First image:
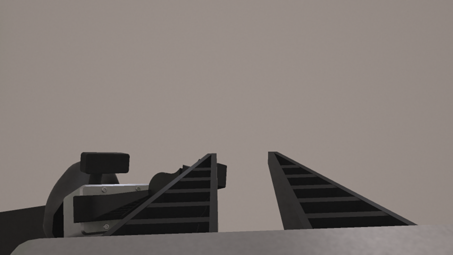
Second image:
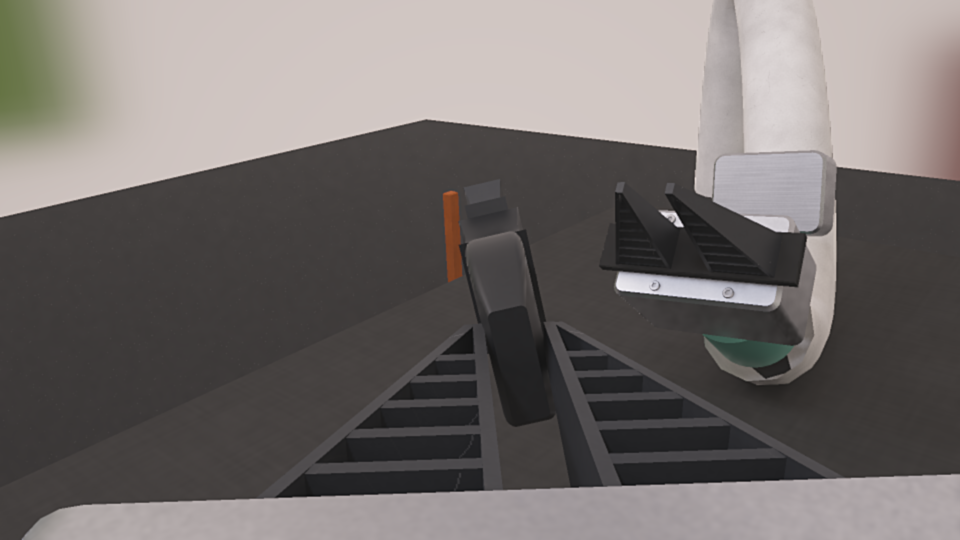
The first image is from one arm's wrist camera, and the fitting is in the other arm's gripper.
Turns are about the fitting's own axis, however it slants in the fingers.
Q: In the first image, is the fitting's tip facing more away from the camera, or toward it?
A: Toward
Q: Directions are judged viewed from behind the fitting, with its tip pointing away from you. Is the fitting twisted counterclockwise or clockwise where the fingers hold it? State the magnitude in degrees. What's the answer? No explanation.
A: Counterclockwise, 12°
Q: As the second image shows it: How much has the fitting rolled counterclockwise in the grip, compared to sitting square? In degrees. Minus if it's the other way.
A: +12
